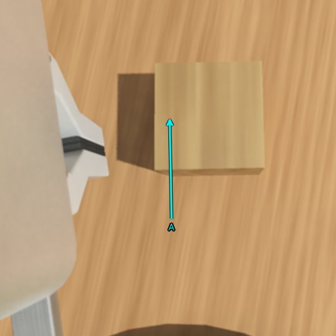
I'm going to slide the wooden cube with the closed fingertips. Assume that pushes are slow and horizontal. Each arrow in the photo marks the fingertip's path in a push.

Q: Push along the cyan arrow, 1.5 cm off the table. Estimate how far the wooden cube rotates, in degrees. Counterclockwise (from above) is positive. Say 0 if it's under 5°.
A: -57
